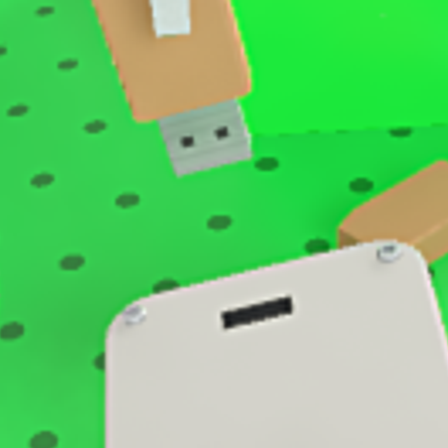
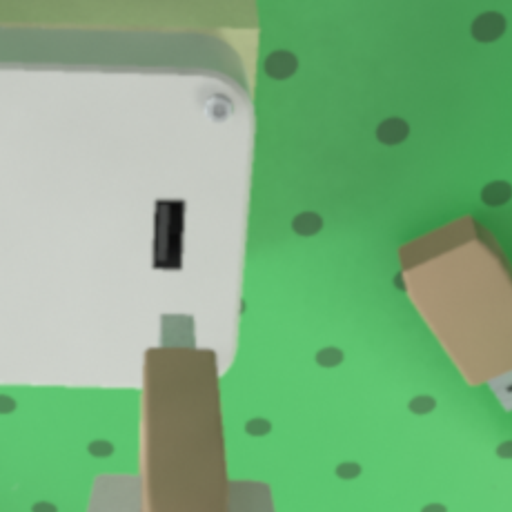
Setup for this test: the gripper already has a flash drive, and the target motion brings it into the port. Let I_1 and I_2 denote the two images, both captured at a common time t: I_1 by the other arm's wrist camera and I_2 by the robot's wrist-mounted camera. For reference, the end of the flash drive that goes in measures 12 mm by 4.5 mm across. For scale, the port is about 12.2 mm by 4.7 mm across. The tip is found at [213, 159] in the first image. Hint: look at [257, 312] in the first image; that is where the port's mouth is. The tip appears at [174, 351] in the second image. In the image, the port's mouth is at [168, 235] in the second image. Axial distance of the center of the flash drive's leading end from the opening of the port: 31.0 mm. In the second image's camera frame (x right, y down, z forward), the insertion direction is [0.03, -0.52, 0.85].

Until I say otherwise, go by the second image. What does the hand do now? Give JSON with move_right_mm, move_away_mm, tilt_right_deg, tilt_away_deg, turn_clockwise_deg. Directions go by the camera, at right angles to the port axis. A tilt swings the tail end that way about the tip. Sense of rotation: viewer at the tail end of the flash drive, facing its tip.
{"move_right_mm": -0.5, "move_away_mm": -1.0, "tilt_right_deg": -1, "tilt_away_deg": 0, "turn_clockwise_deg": 0}
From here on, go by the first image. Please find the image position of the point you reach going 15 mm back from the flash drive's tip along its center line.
[187, 77]
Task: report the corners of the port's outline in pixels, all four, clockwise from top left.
[220, 312], [291, 294], [294, 313], [222, 330]
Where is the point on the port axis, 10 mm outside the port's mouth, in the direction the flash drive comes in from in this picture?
[242, 267]
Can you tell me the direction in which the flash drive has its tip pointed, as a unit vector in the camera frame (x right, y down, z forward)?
[0.23, 0.69, 0.69]
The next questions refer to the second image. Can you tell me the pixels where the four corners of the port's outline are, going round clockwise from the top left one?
[154, 198], [186, 199], [182, 270], [151, 269]
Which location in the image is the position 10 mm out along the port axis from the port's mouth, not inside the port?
[169, 267]
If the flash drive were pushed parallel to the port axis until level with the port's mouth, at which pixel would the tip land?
[172, 241]
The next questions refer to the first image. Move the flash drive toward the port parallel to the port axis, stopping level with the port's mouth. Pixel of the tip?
[262, 309]
